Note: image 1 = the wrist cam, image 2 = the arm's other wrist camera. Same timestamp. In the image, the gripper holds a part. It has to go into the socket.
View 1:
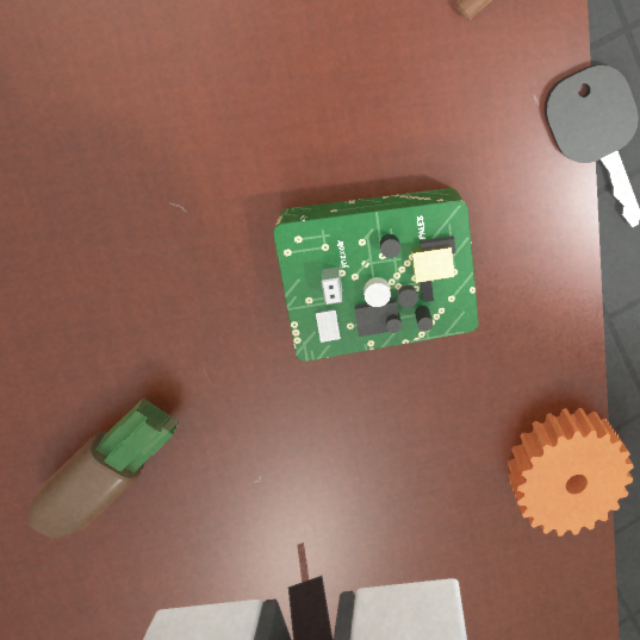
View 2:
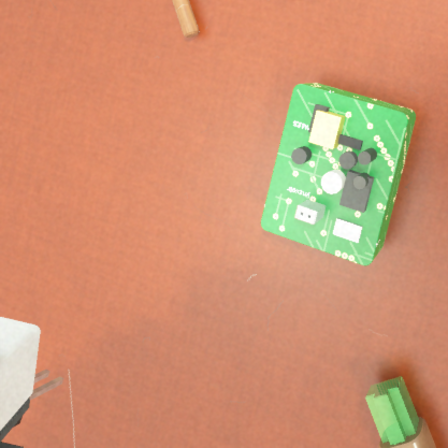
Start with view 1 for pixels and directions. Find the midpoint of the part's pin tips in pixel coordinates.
(302,554)
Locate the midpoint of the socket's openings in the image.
(331,292)
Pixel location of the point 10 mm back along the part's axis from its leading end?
(311,621)
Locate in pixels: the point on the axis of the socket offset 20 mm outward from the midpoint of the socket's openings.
(329,326)
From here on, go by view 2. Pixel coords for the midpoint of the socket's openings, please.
(305,215)
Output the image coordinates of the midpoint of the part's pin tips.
(54,376)
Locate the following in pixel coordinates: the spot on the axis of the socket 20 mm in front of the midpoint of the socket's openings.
(277,234)
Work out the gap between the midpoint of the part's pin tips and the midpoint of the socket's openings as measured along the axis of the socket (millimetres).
88
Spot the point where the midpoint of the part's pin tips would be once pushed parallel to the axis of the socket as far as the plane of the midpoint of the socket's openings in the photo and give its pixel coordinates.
(296,214)
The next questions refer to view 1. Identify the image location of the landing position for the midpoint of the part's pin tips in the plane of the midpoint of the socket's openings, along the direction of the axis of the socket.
(326,281)
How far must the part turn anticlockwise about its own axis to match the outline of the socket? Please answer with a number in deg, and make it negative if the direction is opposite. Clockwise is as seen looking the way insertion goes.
2
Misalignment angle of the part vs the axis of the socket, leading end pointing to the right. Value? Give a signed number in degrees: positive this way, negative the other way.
-9
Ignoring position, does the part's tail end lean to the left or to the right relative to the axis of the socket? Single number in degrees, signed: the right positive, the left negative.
9
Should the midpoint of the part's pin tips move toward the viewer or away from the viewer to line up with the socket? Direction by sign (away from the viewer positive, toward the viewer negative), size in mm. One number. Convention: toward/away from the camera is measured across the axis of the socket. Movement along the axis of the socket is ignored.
3
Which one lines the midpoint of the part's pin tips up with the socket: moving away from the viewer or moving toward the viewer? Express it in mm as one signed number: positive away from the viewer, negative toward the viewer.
3
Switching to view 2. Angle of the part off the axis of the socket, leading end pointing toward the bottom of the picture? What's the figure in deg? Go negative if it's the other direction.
9
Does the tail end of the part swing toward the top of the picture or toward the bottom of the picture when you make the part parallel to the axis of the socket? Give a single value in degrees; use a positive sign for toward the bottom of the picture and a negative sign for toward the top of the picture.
9
